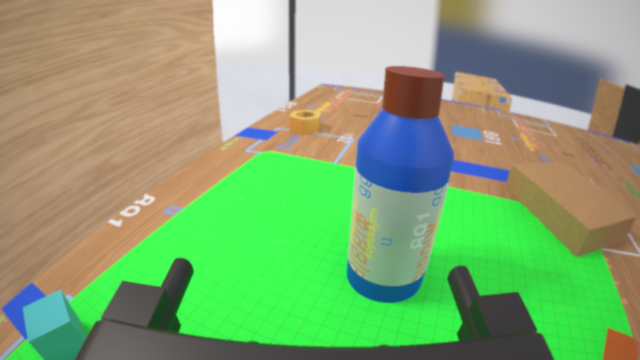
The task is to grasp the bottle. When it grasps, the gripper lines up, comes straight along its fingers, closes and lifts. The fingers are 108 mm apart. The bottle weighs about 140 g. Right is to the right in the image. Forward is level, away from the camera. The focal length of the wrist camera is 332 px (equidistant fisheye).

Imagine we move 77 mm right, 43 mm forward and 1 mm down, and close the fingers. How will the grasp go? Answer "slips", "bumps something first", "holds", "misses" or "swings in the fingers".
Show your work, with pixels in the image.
Open fingertips: (365, 216) and (538, 215)
Their height above the table: 53 mm
Way in: a finger hits the bottle at (366, 220).
Answer: bumps something first

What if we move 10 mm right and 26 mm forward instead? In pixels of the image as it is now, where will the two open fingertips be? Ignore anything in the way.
(228, 231) and (449, 235)

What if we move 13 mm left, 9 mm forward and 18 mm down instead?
(182, 279) and (406, 289)

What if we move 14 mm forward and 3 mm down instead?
(204, 251) and (437, 257)

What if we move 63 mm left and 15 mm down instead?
(91, 274) and (298, 299)
